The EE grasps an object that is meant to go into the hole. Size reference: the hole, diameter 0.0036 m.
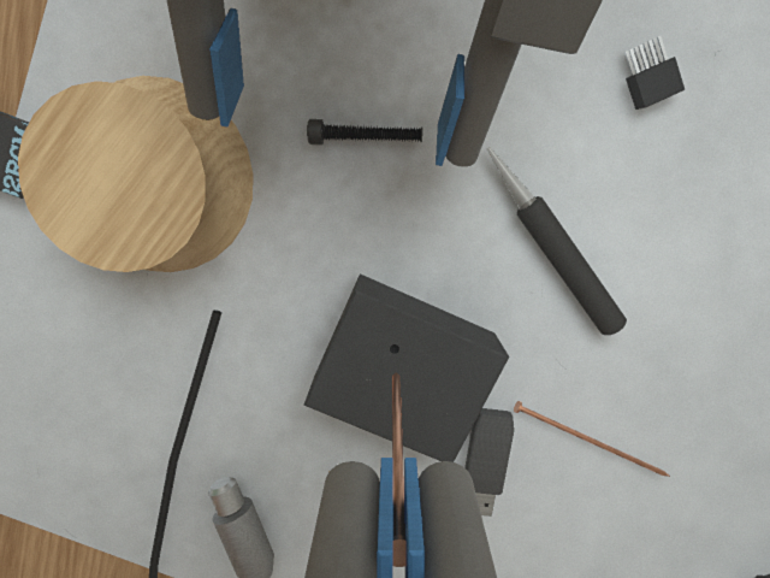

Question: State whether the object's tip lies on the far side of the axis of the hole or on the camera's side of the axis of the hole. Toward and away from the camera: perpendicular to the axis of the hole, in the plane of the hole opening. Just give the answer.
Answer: camera's side
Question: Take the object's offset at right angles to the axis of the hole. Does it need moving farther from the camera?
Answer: Yes.
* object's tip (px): (396, 372)
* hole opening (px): (394, 349)
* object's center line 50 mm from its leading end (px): (397, 463)
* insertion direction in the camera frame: [0.00, -0.23, 0.97]
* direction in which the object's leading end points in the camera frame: [0.00, -0.23, 0.97]
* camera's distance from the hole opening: 19.1 cm
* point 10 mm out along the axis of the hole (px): (394, 359)
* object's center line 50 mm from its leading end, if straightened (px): (397, 463)
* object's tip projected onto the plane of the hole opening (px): (395, 341)
